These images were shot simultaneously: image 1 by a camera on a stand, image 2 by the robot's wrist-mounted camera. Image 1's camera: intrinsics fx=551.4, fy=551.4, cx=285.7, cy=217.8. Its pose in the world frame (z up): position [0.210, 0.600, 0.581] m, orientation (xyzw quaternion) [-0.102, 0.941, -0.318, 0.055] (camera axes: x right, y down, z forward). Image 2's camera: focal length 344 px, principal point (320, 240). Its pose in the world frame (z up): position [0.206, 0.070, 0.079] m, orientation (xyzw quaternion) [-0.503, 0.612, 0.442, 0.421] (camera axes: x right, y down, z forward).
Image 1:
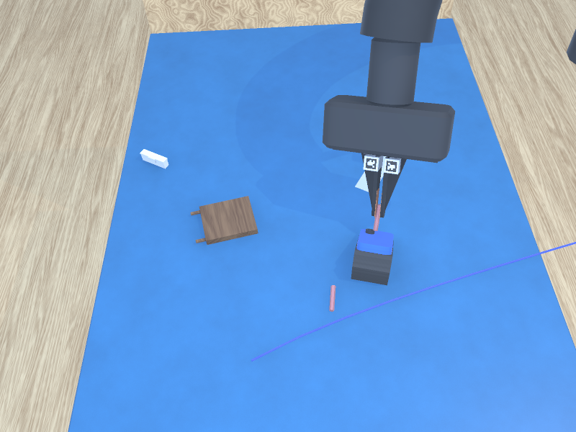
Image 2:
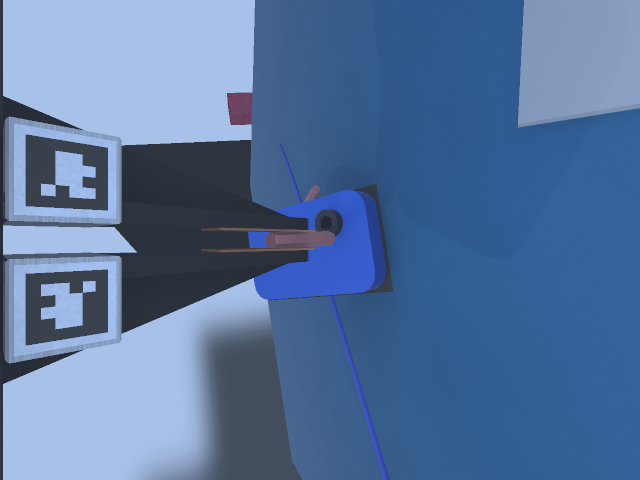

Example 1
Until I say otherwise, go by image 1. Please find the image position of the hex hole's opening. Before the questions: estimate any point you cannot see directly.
(370, 230)
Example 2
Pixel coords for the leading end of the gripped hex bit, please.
(375, 230)
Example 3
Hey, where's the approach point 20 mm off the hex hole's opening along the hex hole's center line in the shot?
(372, 214)
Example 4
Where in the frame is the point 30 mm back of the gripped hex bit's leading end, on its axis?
(379, 206)
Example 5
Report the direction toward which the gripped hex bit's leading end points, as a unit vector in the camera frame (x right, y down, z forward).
[-0.11, 0.96, 0.25]
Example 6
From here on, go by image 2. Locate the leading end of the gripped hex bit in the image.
(330, 238)
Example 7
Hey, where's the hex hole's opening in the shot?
(325, 223)
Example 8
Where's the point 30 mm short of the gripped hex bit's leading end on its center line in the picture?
(275, 240)
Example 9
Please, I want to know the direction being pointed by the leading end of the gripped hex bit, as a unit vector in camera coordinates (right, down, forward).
[0.60, -0.03, 0.80]
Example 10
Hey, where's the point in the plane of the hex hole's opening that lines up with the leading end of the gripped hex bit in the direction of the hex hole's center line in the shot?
(330, 238)
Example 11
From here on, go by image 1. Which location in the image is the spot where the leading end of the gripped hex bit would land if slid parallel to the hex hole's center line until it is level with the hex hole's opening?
(375, 230)
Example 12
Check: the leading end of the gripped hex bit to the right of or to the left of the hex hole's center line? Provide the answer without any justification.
right
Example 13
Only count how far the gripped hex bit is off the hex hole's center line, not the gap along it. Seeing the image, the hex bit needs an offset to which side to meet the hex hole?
The left
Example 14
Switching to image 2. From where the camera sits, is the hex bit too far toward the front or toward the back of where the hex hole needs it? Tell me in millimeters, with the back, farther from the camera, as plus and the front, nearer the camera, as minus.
-2 mm
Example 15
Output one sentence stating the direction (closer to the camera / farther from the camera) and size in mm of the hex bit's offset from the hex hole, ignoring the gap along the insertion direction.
The hex bit is 2 mm closer to the camera.
